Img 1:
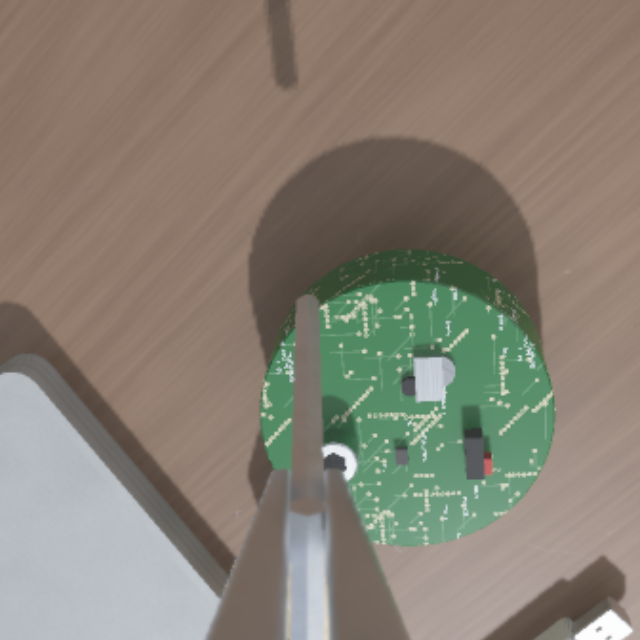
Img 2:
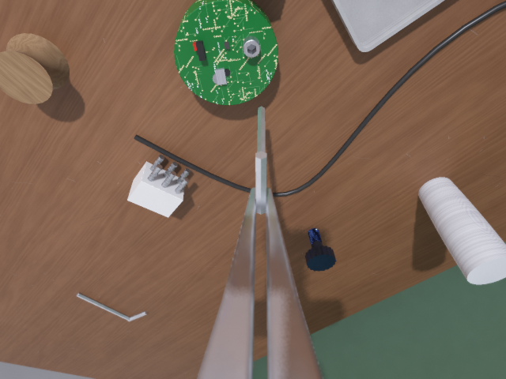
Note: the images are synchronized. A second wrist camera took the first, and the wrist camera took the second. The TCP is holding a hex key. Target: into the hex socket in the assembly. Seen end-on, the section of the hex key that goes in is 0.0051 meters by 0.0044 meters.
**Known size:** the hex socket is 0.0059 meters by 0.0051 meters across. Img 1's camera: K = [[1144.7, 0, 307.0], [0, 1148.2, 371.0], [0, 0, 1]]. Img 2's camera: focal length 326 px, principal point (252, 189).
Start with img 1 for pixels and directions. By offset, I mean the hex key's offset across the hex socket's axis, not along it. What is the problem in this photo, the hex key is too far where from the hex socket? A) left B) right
A
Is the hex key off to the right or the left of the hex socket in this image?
The left
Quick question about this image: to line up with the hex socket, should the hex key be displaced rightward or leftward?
It should be displaced rightward.
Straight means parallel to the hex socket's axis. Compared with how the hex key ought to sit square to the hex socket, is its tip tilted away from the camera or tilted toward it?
Away from the camera
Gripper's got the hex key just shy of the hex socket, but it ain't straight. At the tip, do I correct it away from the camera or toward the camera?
Toward
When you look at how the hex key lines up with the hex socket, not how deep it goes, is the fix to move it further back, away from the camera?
Yes
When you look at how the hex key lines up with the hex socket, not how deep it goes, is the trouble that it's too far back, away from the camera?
No
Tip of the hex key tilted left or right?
Left
